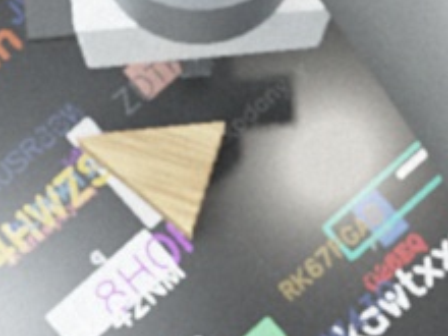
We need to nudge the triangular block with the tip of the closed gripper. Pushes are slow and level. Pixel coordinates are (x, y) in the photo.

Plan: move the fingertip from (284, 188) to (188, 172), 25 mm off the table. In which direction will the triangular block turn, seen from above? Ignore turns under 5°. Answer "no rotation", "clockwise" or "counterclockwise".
no rotation
